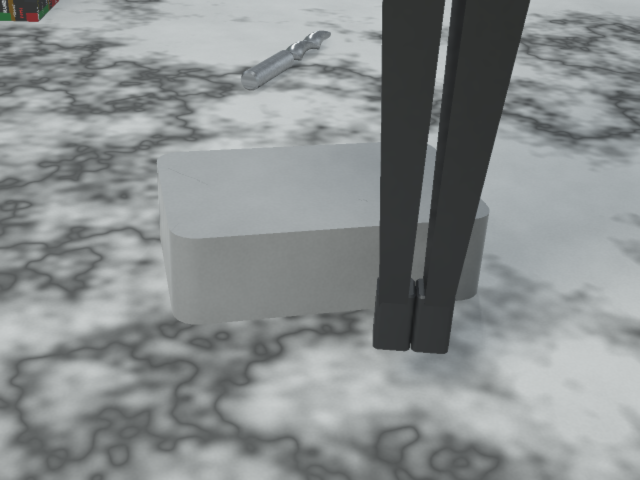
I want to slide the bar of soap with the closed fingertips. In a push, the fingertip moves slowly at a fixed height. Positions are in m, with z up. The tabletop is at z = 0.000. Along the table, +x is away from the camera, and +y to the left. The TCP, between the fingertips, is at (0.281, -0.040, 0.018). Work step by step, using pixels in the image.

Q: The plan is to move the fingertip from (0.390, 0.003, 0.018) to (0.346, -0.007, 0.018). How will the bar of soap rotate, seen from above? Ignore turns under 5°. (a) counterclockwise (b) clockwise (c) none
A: Center of mass: (314, 223)
Path: (252, 152) to (278, 210)
Looking along the push, its line passes 0.011 m right of the center of mass.
Pushing on the right turns it counterclockwise.
Answer: a
